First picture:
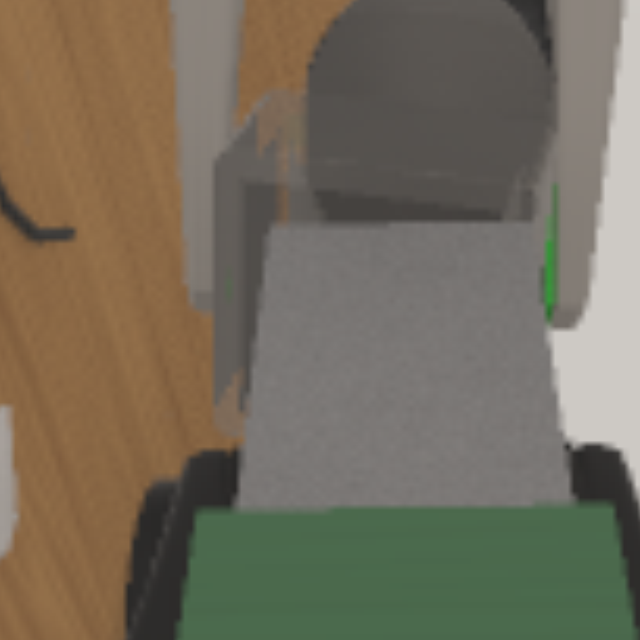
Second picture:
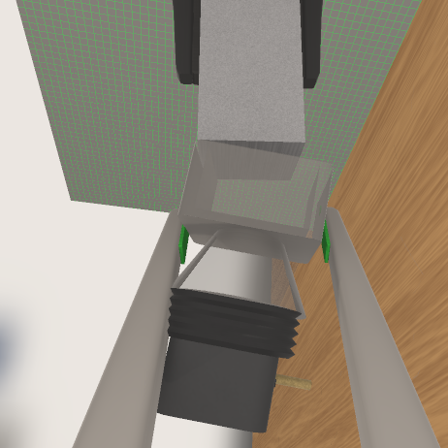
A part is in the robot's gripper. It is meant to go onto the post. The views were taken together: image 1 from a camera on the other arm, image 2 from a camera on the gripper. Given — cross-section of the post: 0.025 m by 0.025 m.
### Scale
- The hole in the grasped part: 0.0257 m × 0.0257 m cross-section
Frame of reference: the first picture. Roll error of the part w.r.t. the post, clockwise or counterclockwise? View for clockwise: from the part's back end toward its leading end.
Counterclockwise
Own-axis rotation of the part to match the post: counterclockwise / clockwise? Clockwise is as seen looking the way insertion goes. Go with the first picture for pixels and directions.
Clockwise
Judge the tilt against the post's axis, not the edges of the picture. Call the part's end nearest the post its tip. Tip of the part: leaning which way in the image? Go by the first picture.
Left
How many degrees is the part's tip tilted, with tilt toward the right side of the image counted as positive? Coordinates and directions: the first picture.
-11°
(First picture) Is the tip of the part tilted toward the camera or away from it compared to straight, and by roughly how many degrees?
Toward the camera, 2°
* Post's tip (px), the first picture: [402, 340]
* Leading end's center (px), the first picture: [365, 317]
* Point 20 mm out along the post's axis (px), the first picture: [400, 252]
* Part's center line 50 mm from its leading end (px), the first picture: [448, 144]
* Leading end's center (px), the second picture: [263, 174]
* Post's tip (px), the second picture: [248, 162]
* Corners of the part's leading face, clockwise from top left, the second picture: [193, 137], [335, 162], [317, 203], [208, 183]
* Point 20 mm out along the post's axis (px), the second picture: [249, 238]
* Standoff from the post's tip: 0.36 cm
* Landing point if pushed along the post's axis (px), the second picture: [263, 161]
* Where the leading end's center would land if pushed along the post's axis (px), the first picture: [365, 334]
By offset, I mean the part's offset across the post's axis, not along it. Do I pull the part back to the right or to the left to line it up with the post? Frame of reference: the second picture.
left
